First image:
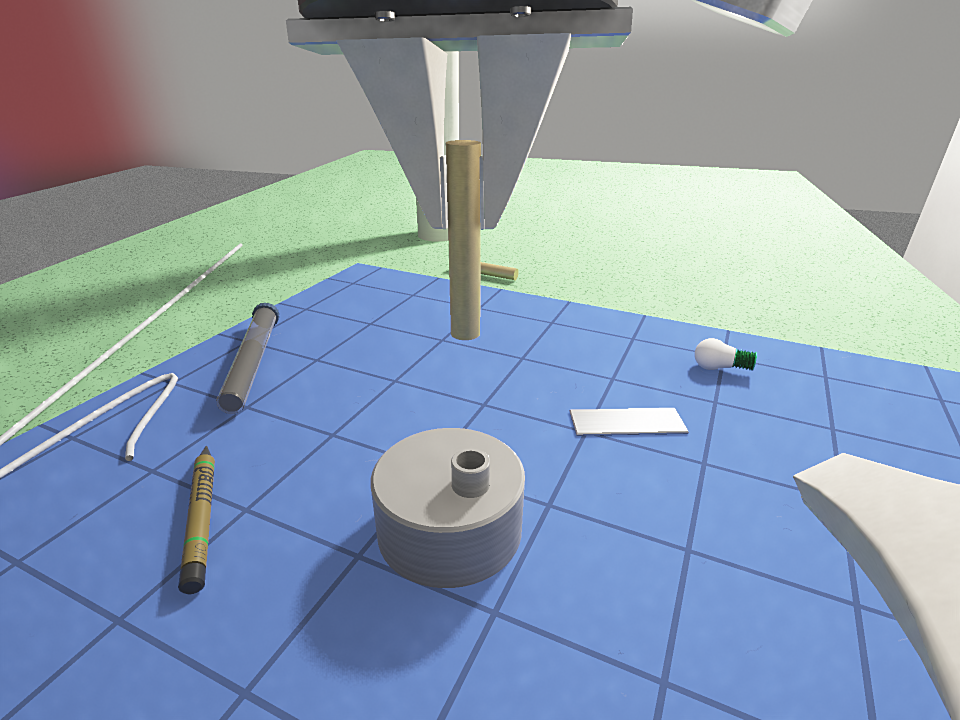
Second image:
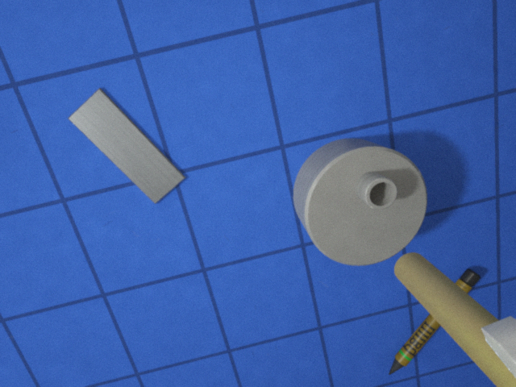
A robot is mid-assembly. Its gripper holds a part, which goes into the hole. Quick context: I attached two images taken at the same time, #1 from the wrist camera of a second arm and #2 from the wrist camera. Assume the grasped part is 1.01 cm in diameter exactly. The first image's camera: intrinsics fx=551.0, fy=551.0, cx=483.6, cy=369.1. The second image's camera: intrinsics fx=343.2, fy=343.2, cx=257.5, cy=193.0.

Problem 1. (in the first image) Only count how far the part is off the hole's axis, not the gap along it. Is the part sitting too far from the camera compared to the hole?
Yes
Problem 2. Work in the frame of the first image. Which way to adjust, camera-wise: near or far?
Near.
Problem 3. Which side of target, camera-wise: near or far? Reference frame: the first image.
Far.
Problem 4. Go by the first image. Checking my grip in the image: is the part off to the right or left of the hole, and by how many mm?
Left, 1.4 mm
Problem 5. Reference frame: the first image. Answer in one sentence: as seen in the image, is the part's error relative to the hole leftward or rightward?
Its error is leftward.
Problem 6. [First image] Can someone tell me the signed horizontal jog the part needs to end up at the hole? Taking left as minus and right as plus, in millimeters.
+1.4 mm
